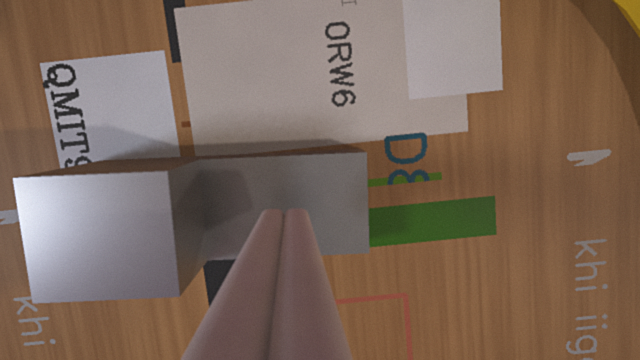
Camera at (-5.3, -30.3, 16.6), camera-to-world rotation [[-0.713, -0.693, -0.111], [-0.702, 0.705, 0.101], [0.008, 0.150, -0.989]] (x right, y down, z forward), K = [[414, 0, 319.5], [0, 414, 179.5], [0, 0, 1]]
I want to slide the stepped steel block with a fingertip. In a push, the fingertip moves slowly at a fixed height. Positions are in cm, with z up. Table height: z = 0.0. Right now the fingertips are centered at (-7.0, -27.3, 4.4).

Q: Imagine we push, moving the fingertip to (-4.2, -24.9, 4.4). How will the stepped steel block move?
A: It slides along with almost no turn.

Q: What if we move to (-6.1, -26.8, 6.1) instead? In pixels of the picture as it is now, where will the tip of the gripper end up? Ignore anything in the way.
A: (243, 236)

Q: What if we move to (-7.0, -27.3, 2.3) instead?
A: (290, 210)

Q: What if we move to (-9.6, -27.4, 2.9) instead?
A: (346, 266)

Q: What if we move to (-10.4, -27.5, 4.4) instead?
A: (370, 298)

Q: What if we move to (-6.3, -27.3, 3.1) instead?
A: (273, 202)

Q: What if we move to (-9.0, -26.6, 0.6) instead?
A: (317, 250)

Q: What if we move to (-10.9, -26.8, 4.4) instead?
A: (366, 323)
